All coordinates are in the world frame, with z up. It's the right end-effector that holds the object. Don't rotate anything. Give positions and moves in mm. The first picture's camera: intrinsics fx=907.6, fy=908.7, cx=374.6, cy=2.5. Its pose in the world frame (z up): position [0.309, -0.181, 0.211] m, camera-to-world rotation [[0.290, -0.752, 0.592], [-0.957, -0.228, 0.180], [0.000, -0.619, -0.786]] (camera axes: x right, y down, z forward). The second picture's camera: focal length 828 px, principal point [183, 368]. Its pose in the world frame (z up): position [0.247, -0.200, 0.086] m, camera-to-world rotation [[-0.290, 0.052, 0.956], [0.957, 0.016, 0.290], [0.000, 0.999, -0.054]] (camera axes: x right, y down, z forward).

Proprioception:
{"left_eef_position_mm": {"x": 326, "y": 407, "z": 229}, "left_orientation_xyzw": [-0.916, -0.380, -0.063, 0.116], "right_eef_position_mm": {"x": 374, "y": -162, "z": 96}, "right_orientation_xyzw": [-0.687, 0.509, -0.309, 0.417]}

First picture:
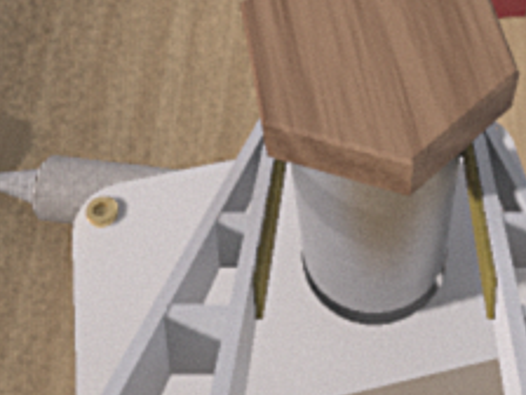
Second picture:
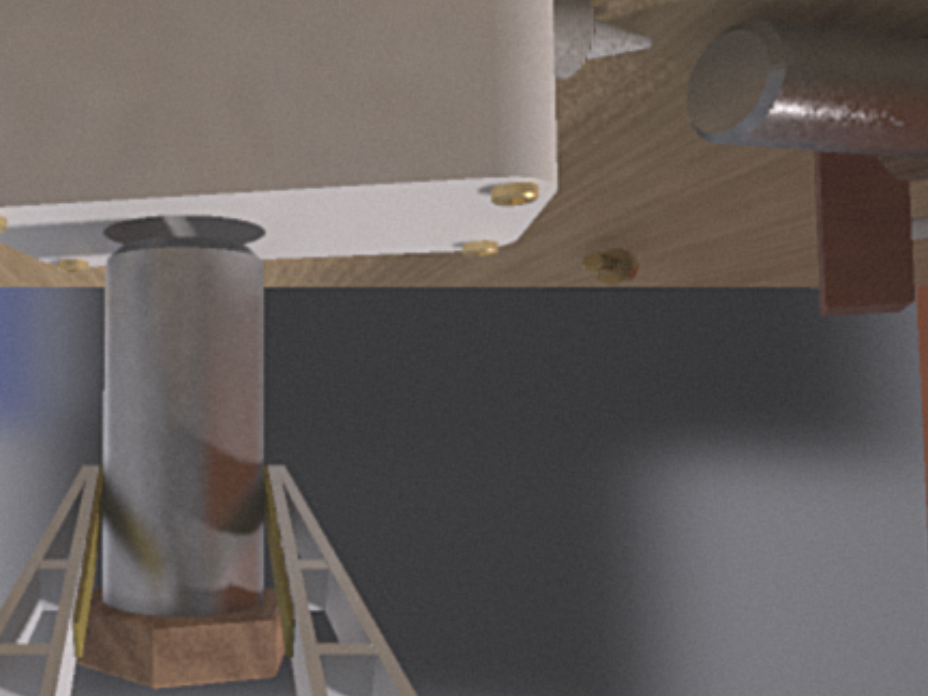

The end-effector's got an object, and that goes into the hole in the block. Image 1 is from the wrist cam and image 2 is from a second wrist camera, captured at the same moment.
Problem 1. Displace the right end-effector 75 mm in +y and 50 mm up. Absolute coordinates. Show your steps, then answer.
Now at {"x": 374, "y": -162, "z": 96}
Move by {"x": 0, "y": 75, "z": 50}
x: 374 + 0 = 374
y: -162 + 75 = -87
z: 96 + 50 = 146
Answer: {"x": 374, "y": -87, "z": 146}

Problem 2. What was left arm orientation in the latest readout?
[-0.916, -0.380, -0.063, 0.116]
